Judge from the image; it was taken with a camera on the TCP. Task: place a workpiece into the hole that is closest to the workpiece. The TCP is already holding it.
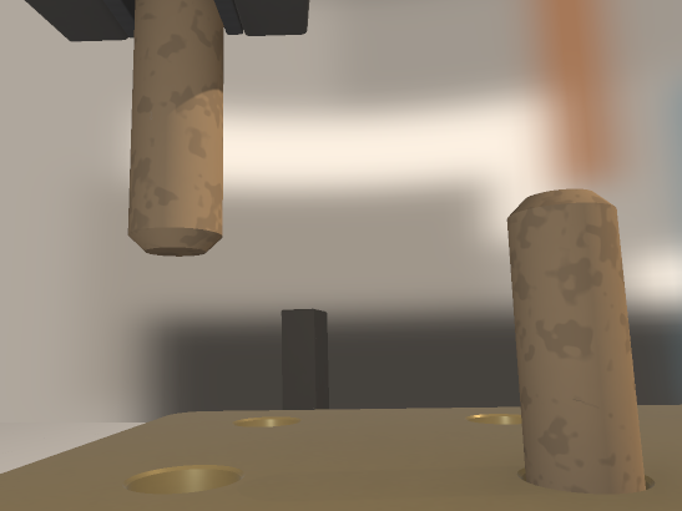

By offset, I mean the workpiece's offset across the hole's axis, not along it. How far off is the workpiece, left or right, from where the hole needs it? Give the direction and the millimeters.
1 mm left
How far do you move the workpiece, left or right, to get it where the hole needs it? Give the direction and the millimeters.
1 mm right
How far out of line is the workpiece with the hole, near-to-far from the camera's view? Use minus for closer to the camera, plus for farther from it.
+3 mm
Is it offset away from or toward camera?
Away
